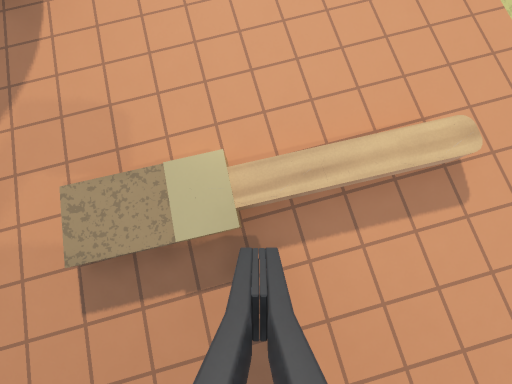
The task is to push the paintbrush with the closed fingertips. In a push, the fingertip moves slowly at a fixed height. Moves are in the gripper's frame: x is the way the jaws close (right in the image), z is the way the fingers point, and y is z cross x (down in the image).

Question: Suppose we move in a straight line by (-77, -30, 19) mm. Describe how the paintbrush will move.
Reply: It slides, and turns clockwise by about 20° (seen from above).

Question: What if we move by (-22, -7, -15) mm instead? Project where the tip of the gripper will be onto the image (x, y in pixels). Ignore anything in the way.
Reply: (194, 281)

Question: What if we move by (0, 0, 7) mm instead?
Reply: (258, 256)
